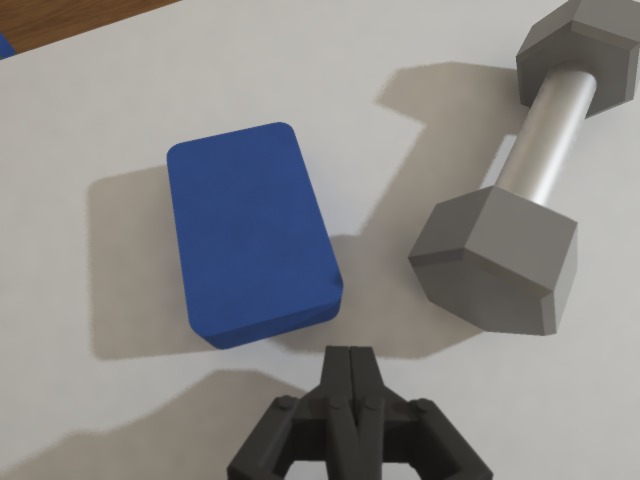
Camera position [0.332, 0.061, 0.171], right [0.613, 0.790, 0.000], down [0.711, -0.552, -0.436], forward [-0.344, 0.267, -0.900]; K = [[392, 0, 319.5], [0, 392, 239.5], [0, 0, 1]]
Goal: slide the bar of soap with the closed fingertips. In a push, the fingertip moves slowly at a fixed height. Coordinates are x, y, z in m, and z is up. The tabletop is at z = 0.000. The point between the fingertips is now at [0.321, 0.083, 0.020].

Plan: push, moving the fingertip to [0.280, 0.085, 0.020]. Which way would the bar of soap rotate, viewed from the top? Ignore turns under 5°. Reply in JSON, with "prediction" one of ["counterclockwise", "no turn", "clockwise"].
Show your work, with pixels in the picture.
The push goes from [348, 365] to [288, 279].
In the picture, it goes mostly up.
The center of mass is at [252, 229]. Projected to the push's height, it's at [250, 223].
The push's line passes through the center of mass.
Pushing up, through the center of mass, slides it with almost no turn.
Answer: {"prediction": "no turn"}

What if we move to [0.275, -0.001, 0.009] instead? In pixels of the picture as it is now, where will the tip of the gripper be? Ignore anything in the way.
[98, 410]

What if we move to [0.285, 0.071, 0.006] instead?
[270, 316]
